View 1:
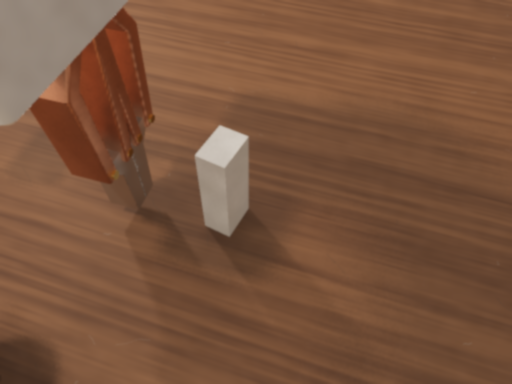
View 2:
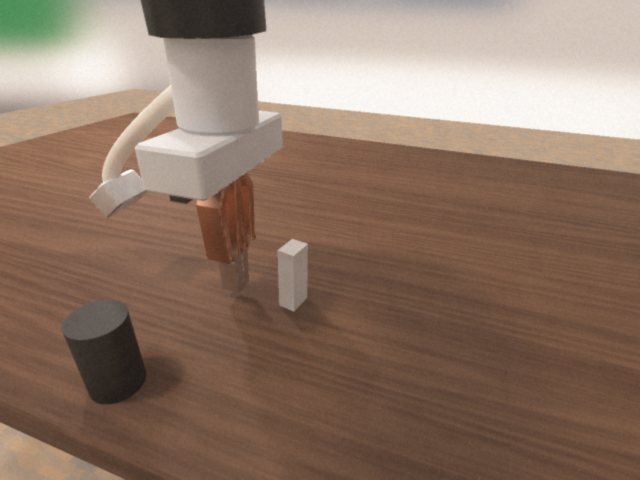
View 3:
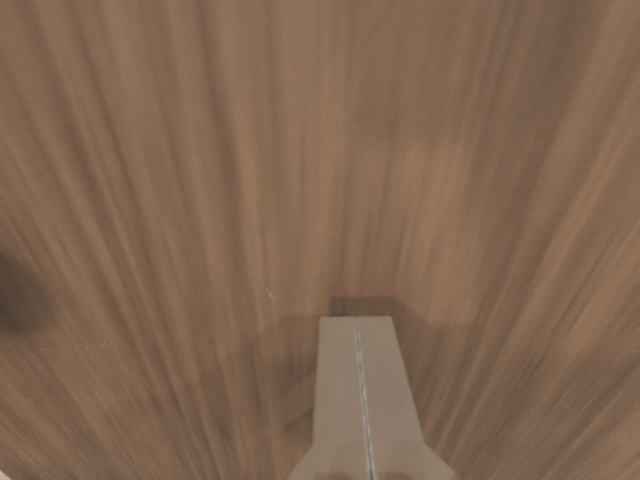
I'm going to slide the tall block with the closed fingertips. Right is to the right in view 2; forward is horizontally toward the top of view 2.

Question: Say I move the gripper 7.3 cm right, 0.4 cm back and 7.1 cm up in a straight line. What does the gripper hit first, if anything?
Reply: The tall block
